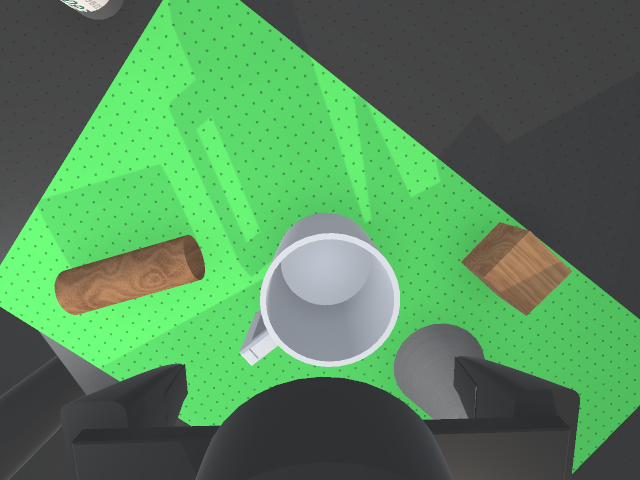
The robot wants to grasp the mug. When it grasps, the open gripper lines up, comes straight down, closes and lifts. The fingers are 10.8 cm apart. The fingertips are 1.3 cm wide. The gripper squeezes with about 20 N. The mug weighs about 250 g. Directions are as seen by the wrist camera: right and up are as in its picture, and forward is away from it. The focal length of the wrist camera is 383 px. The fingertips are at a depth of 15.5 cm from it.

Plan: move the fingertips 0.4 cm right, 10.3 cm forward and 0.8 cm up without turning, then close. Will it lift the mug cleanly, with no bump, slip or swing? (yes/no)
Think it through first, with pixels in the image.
Open fingertips: [246, 312] and [406, 307]
Their height above the table: 6.7 cm
Way in: clear.
The fingers overlap it by 3.3 cm from their tips.
Width at the pads: 8.3 cm
Once gripped, the pads press on it about 10° from head-on.
Weight: about 250 g
Center of mass: [320, 280], 1.4 cm horizontally from the middle of where it's gripped
The pads can hold that.
Answer: yes

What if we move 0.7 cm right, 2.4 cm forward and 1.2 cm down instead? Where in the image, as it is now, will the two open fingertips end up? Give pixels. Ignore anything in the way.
[218, 386] and [450, 380]

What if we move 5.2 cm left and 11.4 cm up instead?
[56, 96] and [324, 91]

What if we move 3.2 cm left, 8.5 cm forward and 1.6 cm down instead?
[182, 355] and [355, 351]
